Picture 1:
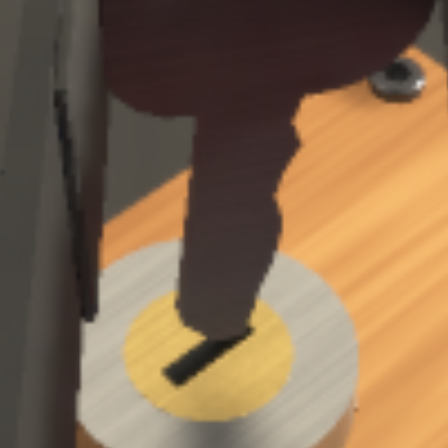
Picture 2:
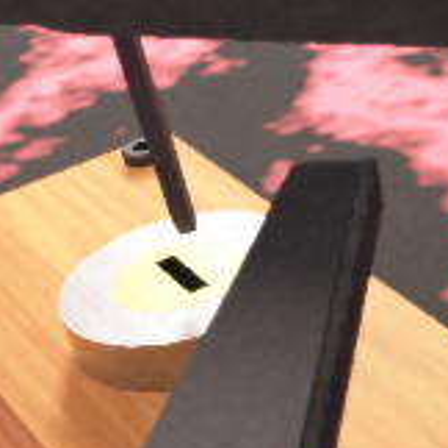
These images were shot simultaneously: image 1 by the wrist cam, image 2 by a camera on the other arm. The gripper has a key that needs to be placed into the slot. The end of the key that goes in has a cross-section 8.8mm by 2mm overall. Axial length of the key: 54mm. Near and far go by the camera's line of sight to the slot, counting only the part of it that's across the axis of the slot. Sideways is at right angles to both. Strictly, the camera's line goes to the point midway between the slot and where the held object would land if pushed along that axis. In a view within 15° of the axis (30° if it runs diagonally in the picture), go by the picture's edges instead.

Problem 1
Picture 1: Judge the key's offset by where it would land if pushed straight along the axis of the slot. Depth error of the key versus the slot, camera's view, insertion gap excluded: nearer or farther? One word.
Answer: nearer
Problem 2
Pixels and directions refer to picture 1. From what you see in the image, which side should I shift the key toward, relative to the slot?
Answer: The left
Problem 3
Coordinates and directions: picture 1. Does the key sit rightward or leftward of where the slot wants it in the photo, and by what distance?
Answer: Rightward, 1.3 mm
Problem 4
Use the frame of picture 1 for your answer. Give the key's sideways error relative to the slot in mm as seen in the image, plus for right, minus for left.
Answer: +1.3 mm
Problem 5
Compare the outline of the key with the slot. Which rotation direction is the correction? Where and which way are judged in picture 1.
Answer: Counterclockwise
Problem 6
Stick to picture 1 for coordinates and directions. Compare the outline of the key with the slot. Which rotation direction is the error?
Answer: Clockwise
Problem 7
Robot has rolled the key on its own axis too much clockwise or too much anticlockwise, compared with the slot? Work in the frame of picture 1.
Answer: clockwise
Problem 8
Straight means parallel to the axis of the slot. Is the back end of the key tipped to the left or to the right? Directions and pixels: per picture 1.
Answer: right
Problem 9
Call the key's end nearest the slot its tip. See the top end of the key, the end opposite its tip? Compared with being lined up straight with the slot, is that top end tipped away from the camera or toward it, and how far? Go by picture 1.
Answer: Away from the camera, 4 degrees.
